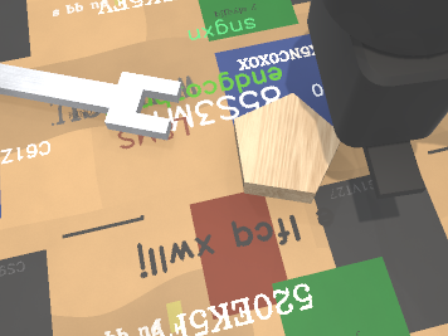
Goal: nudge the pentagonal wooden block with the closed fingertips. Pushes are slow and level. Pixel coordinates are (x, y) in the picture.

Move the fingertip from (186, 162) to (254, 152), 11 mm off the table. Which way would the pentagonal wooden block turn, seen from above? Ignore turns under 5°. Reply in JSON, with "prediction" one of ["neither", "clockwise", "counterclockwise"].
{"prediction": "neither"}
